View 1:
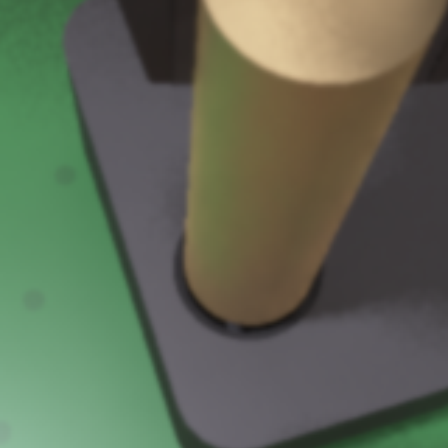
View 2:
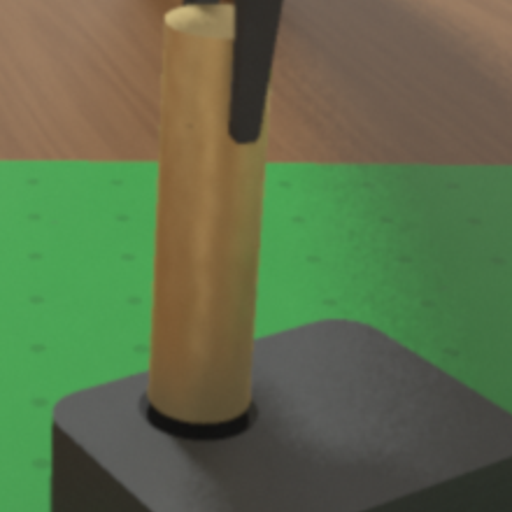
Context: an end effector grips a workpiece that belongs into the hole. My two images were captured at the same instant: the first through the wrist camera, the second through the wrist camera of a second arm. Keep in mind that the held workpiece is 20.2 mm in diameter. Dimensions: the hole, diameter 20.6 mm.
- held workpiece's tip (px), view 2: (198, 395)
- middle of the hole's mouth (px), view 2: (197, 408)
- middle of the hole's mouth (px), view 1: (248, 267)
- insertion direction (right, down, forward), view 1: [0.00, 0.23, 0.97]
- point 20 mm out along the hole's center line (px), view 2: (202, 319)
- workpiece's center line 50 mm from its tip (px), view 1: (285, 122)
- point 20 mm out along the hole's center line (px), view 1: (259, 225)
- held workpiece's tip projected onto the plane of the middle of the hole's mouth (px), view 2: (197, 408)
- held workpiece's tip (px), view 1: (249, 261)
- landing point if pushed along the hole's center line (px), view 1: (248, 267)
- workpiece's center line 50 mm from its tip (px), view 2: (211, 164)
